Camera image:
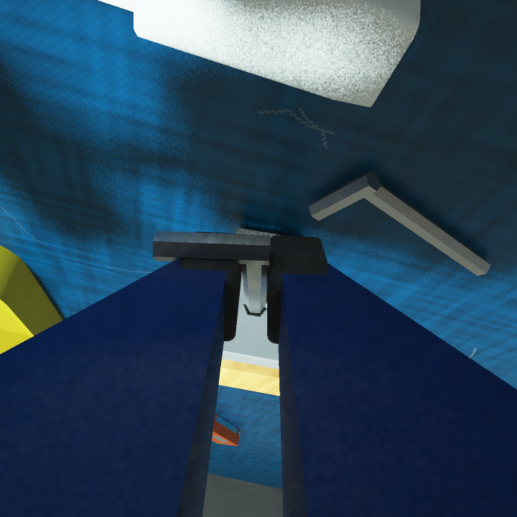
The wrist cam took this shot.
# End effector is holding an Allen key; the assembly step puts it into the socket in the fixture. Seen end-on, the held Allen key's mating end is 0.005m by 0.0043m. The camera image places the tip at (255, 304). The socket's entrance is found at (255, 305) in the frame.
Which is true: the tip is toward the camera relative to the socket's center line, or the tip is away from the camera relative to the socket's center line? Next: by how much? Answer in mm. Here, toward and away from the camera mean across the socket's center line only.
0 mm
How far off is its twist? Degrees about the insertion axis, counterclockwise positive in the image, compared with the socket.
+8
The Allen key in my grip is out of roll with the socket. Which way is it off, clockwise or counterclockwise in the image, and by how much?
Counterclockwise, by 8°.
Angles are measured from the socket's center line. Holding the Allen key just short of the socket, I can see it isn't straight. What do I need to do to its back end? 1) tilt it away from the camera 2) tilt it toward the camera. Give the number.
1
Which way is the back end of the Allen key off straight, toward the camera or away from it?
Toward the camera, by 12°.
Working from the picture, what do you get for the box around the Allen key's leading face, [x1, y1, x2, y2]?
[246, 296, 264, 313]
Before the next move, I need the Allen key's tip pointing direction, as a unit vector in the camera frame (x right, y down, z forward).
[-0.01, 0.29, 0.96]
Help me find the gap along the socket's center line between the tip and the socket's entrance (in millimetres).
1 mm
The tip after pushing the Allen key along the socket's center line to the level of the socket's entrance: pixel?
(255, 305)
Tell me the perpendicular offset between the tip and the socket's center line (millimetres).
0 mm
